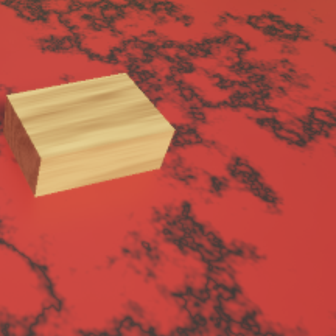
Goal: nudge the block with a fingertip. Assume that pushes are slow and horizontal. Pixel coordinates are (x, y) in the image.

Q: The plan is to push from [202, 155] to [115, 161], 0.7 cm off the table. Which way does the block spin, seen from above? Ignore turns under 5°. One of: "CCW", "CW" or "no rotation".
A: CW
